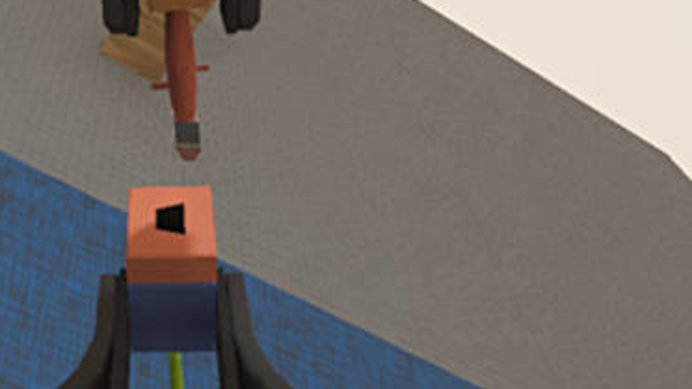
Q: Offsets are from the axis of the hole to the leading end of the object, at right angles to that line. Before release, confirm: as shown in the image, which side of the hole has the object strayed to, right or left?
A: Right

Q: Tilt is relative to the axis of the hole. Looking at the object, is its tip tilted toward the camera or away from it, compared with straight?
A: toward

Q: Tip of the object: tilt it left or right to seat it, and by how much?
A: Left by 4°

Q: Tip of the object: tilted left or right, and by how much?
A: Right by 4°

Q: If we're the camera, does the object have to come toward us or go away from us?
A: toward us

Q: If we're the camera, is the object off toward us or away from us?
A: away from us
